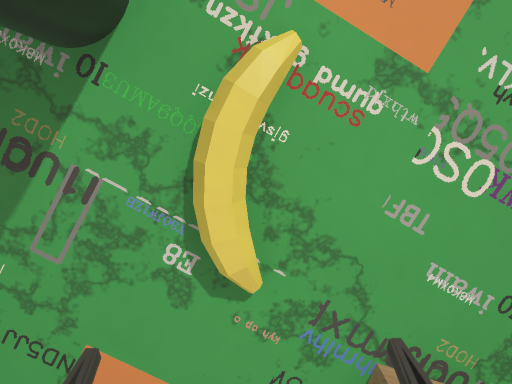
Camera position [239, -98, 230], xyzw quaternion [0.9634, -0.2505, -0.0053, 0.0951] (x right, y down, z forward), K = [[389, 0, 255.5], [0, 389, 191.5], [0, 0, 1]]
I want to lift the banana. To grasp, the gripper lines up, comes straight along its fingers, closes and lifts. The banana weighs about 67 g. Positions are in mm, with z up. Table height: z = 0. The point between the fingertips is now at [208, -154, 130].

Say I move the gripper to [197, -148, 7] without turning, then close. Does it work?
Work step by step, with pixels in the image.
Open fingertips: [152, 229] and [290, 226]
Their height above the table: 7 mm
Way in: clear.
The fingers overlap it by 19 mm from their tips.
Width at the pads: 29 mm
Once gripped, the pads press on it about 10° from head-on.
Weight: about 67 g
Center of mass: [233, 165]
The pads can hold that.
Answer: Yes

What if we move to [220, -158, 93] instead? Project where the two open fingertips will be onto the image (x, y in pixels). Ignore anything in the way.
[167, 288] and [382, 282]

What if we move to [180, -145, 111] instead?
[31, 335] and [278, 327]
